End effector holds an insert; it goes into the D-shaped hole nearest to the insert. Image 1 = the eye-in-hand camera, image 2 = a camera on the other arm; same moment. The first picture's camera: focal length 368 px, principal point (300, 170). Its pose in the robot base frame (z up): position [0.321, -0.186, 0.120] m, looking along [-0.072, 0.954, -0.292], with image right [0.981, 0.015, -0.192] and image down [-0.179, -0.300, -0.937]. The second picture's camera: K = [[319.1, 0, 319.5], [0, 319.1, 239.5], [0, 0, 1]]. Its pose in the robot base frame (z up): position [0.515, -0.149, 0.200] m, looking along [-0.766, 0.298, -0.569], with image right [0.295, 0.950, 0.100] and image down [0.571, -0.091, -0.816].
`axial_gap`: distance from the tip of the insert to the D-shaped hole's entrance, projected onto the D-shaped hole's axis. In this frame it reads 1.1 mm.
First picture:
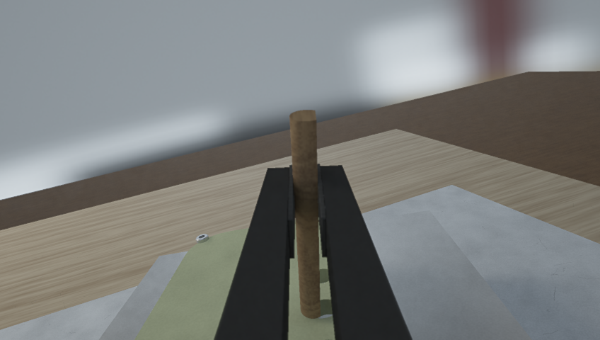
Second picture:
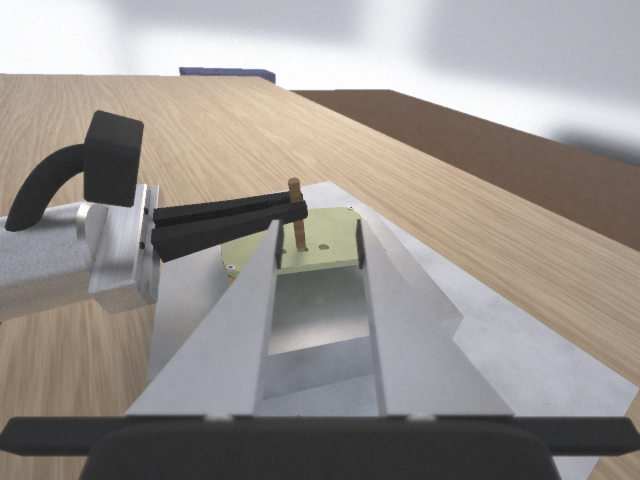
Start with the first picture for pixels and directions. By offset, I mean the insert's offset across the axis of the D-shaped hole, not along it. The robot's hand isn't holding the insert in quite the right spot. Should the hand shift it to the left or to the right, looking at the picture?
It should shift it to the right.
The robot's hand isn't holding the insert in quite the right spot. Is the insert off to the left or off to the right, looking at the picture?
It's off to the left.
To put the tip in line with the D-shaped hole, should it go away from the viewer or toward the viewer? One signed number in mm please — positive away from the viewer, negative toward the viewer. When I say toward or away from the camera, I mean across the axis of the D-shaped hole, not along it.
0
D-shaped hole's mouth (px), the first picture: (323, 308)
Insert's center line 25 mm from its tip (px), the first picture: (310, 248)
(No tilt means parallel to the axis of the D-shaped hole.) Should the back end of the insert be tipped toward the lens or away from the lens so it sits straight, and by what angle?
Away from the lens, 12°
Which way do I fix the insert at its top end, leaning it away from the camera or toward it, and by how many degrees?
Away from the camera, 12°
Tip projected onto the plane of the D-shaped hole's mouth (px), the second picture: (301, 247)
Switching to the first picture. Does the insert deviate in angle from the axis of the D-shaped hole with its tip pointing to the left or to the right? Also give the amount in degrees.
8 degrees left
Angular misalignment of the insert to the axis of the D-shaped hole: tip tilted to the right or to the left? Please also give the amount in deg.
8 degrees left
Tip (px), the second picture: (301, 246)
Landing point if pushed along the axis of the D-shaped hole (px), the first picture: (313, 311)
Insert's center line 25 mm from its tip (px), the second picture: (298, 224)
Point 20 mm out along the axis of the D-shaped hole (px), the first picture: (312, 255)
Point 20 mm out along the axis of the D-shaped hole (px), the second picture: (304, 229)
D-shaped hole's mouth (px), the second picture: (302, 249)
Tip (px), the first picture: (312, 308)
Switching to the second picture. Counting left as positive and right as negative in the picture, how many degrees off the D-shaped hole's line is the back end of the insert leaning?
8°
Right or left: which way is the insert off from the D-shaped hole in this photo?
It's off to the left.
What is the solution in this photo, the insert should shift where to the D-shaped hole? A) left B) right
B
